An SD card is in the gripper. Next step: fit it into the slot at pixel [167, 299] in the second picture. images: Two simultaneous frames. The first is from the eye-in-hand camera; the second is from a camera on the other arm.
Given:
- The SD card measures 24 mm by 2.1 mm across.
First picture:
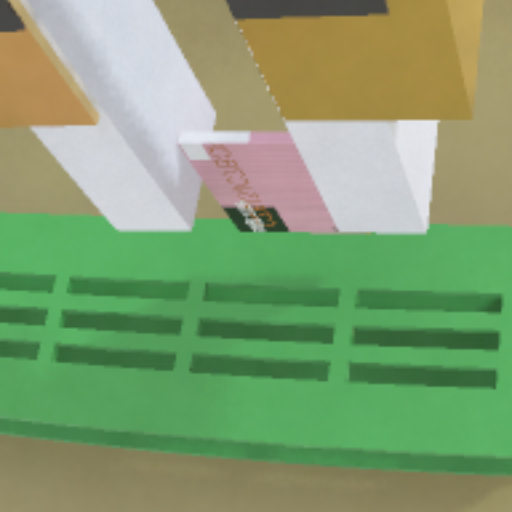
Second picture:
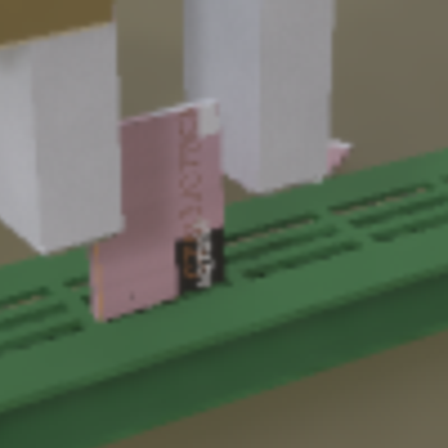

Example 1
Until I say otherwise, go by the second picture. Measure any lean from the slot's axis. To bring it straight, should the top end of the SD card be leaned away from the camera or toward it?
Lean it 2 degrees toward the camera.
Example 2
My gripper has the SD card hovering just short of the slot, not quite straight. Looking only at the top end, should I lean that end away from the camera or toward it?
Toward the camera.
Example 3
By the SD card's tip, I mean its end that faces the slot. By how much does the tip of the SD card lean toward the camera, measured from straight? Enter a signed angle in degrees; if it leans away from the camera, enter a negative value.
2°
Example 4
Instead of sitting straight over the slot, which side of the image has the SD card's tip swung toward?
Right
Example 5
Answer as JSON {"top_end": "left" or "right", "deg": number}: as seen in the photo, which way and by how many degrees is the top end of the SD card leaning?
{"top_end": "left", "deg": 2}
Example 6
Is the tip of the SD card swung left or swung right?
It's swung right.
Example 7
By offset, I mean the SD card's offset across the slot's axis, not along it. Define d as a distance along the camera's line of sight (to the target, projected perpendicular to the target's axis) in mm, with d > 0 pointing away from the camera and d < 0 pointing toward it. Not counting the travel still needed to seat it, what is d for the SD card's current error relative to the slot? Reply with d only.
-12
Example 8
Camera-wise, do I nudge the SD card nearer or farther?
farther
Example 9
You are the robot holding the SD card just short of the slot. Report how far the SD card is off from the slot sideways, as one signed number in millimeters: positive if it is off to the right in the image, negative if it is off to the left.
-1 mm
